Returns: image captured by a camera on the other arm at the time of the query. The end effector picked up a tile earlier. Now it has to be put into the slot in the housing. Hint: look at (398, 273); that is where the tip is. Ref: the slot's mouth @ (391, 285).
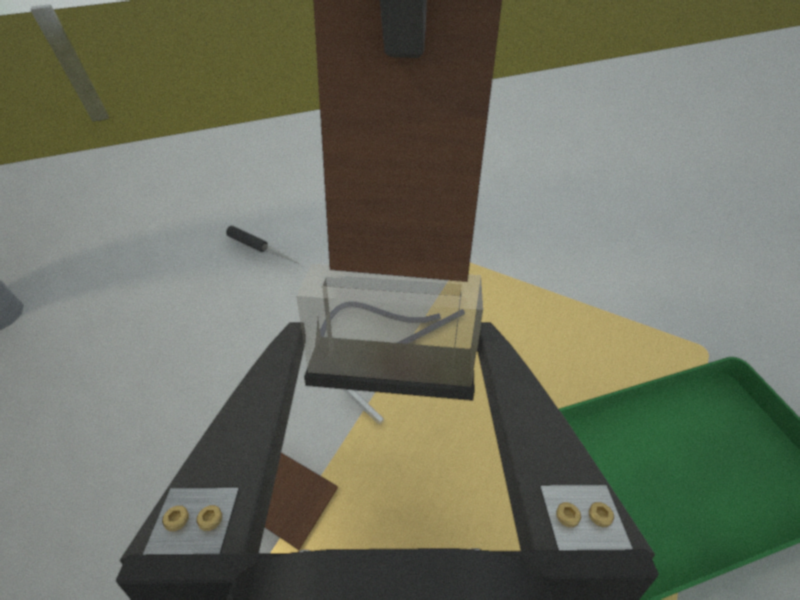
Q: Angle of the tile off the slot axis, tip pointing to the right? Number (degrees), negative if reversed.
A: -1
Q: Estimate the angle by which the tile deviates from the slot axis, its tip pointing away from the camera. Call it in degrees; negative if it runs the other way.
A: -5
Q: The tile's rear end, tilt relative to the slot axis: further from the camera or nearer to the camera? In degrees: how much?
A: further, 5°
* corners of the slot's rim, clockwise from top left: (325, 275), (461, 285), (461, 295), (321, 285)
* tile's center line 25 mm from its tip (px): (400, 205)
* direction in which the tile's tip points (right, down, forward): [-0.03, 0.85, 0.52]
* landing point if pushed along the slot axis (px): (398, 284)
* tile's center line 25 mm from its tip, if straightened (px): (399, 208)
